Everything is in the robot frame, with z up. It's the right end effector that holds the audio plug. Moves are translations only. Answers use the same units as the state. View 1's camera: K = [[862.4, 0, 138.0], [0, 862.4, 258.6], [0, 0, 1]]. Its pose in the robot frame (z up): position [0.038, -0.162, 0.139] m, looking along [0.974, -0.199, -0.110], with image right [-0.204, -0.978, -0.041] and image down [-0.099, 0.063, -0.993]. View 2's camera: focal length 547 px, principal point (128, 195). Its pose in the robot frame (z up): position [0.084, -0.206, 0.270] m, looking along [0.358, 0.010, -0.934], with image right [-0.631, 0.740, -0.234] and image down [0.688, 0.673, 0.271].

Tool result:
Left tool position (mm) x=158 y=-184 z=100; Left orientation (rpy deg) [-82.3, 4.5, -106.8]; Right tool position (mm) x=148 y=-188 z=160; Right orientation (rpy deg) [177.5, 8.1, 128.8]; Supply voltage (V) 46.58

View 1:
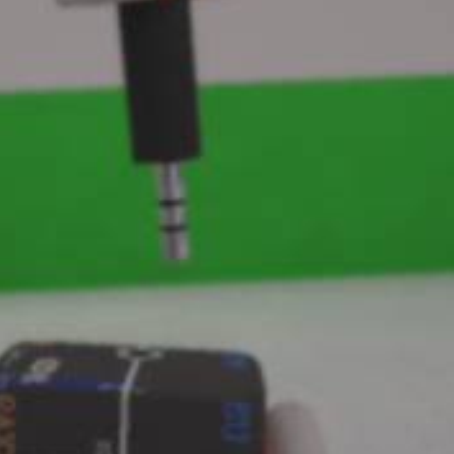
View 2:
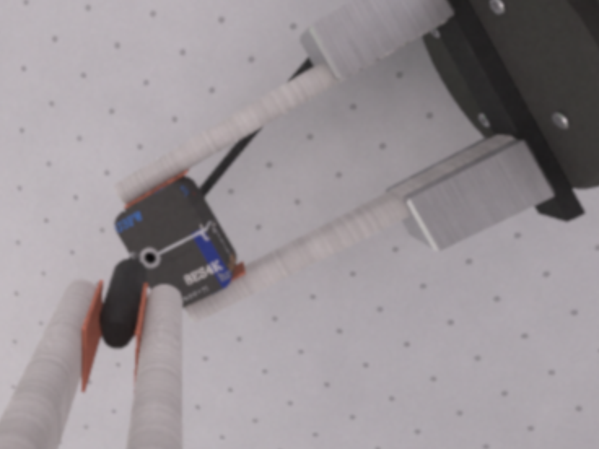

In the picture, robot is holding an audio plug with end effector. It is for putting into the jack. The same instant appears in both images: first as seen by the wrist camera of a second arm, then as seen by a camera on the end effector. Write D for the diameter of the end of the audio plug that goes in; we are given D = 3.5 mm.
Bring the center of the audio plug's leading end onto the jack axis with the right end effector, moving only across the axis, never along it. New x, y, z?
x=151 y=-184 z=160
